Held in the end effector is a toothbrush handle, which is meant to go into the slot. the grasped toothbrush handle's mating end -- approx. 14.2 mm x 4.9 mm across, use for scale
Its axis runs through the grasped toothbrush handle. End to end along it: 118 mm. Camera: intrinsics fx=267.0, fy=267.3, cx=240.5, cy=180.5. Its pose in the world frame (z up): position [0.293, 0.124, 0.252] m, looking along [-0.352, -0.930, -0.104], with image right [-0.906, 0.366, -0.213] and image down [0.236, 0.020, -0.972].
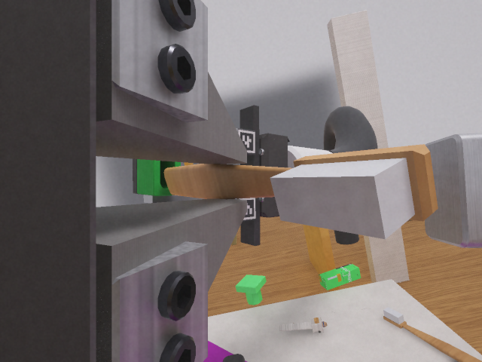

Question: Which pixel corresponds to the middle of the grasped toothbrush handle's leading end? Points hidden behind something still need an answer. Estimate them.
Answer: (168, 181)
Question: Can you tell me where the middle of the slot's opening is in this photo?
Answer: (167, 172)
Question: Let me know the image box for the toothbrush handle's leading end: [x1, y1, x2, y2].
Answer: [164, 173, 173, 189]
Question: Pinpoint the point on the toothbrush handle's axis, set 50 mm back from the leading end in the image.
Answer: (214, 181)
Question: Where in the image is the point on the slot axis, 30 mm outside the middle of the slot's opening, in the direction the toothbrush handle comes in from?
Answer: (190, 169)
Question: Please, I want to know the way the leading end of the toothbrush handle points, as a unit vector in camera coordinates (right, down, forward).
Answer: [-0.56, 0.00, 0.83]
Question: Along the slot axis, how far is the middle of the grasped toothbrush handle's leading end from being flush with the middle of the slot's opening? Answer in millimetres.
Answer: 1.1 mm
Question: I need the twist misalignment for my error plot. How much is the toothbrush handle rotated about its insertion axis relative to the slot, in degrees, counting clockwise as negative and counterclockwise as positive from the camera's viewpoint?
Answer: 18°
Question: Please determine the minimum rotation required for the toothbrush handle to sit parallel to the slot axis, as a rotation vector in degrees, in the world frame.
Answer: [1, 0, 0]
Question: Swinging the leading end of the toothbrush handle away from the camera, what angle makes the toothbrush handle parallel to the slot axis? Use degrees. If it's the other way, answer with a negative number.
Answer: 0
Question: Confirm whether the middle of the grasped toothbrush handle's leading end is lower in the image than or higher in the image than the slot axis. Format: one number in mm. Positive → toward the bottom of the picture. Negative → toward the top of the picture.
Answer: 4.6
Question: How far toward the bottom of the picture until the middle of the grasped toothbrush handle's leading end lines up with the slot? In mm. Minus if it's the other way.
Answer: -4.6
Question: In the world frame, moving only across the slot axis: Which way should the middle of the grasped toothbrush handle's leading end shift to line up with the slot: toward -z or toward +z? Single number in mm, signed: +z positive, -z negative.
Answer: 4.5
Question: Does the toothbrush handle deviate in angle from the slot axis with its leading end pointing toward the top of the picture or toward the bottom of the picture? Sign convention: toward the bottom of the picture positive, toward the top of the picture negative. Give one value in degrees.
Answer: -1
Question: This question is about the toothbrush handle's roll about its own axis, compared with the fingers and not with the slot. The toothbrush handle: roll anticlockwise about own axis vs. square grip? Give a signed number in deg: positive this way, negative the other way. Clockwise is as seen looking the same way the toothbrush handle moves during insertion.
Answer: 18
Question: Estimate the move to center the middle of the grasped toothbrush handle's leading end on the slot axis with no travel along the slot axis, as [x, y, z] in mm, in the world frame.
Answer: [-0.8, -0.1, 4.5]
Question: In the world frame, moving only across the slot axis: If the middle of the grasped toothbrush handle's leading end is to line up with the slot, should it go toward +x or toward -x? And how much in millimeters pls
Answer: -x, 0.8 mm
